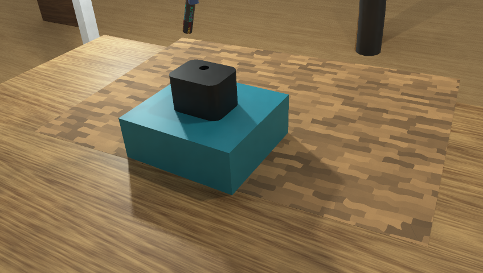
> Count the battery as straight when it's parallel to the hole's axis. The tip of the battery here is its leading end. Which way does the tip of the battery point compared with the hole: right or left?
Left

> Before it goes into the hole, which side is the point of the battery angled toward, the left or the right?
It's angled toward the left.

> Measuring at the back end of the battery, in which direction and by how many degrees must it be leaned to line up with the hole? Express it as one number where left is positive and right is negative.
+12°

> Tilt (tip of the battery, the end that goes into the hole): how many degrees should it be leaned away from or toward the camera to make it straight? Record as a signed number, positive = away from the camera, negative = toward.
-10°

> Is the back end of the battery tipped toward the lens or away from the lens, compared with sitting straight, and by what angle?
Toward the lens, 10°

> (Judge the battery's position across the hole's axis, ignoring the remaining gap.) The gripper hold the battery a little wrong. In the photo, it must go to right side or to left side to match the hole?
Right side

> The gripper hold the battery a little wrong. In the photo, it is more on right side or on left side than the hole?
Left side

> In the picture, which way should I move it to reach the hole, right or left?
right
